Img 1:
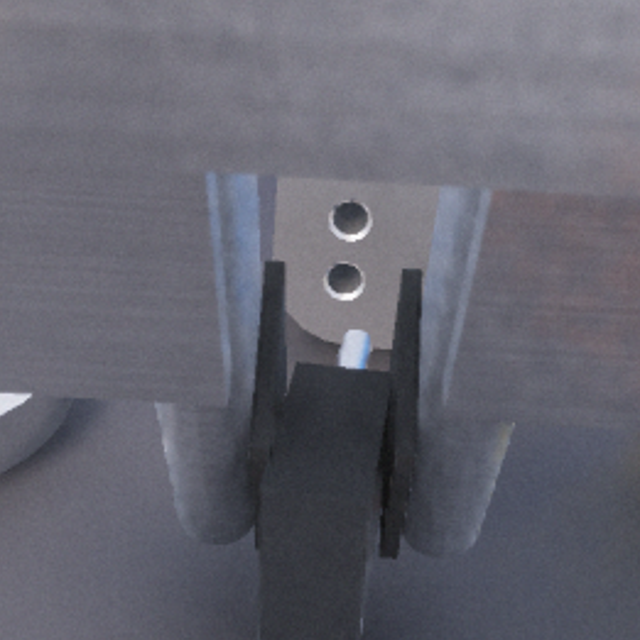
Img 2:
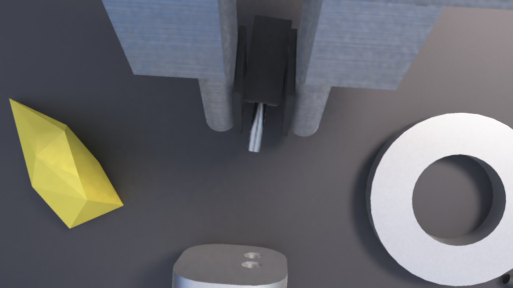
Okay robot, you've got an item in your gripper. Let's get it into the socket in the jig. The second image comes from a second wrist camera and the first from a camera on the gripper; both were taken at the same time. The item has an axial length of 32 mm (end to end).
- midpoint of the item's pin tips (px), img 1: (354, 377)
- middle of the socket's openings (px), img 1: (347, 251)
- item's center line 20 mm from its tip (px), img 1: (329, 489)
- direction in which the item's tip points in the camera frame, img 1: [0.13, -0.64, 0.76]
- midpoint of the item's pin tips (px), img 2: (253, 149)
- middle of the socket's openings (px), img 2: (252, 259)
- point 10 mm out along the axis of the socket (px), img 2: (255, 222)
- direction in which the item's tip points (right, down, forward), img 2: [-0.15, 0.99, 0.06]
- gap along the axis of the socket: 28.9 mm
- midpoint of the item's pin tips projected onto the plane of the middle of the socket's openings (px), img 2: (247, 259)
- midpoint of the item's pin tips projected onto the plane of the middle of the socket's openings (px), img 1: (359, 251)
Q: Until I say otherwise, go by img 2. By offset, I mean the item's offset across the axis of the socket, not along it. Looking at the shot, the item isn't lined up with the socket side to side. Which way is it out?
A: Left
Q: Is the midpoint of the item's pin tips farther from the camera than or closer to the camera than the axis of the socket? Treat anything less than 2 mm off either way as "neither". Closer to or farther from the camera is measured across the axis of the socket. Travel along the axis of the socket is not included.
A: neither
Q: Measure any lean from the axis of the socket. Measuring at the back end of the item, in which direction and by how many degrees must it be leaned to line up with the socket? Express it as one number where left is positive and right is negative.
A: +5°
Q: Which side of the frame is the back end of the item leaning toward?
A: Right
